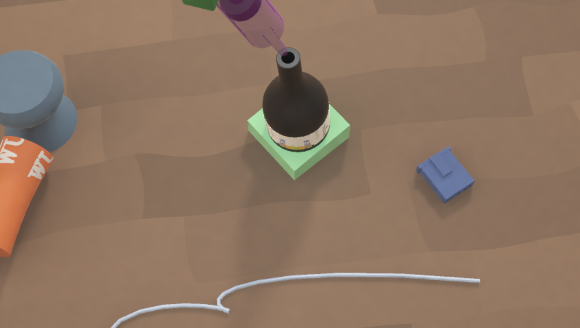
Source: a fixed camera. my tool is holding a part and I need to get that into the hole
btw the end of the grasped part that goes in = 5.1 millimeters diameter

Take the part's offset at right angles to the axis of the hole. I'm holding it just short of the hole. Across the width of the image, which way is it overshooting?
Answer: To the left.
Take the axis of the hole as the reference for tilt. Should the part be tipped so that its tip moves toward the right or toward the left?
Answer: Its tip should move toward the left.
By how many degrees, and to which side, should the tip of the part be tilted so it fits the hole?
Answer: 16° to the left
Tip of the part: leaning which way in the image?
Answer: Right
